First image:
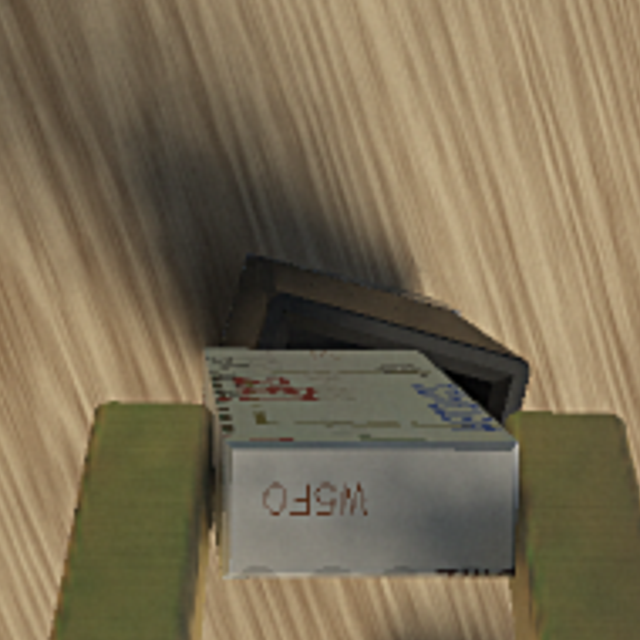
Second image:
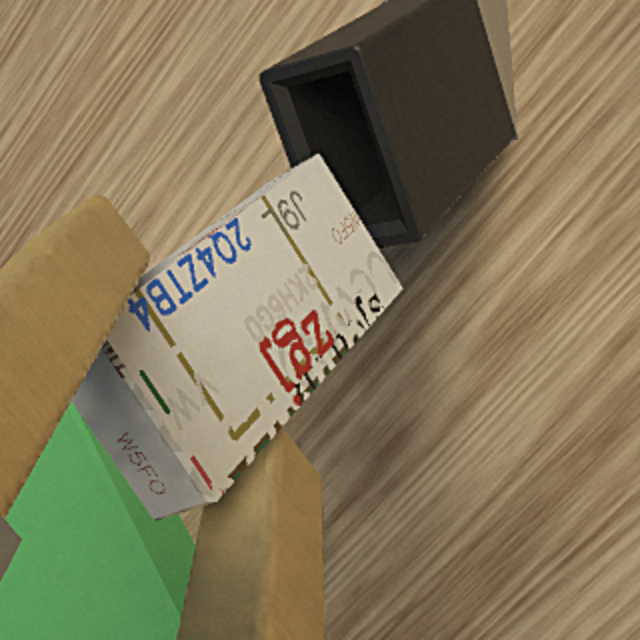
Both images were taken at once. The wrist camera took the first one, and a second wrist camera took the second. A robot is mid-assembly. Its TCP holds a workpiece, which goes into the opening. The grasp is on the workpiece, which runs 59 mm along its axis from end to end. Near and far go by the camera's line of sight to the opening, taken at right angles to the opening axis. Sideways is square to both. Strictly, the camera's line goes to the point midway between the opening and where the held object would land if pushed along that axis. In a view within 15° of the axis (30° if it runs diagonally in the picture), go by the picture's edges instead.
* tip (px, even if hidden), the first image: (310, 398)
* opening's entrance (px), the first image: (381, 405)
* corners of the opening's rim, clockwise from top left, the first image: (293, 328), (496, 384), (470, 483), (265, 426)
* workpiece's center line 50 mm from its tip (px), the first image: (359, 488)
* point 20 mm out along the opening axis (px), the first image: (404, 435)
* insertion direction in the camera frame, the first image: [-0.08, 0.09, 0.99]
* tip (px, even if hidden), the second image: (336, 233)
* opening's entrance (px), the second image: (339, 157)
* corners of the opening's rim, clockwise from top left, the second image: (282, 90), (344, 73), (395, 223), (333, 234)
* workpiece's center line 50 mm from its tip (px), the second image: (166, 389)
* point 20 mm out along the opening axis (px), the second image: (283, 201)
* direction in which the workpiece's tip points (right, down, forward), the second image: [0.45, -0.42, 0.79]
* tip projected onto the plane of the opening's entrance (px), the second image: (359, 212)
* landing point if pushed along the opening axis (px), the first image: (303, 386)
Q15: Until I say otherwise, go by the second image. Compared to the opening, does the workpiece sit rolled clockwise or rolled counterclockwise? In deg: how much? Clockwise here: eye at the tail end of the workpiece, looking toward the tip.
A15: counterclockwise, 15°
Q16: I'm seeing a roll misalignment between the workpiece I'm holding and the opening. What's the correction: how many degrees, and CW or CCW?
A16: 15° CW
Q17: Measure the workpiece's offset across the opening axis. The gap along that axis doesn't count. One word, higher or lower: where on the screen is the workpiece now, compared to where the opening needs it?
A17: lower
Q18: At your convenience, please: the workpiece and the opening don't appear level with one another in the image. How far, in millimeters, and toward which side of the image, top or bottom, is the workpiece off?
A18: Toward the bottom, 9.4 mm
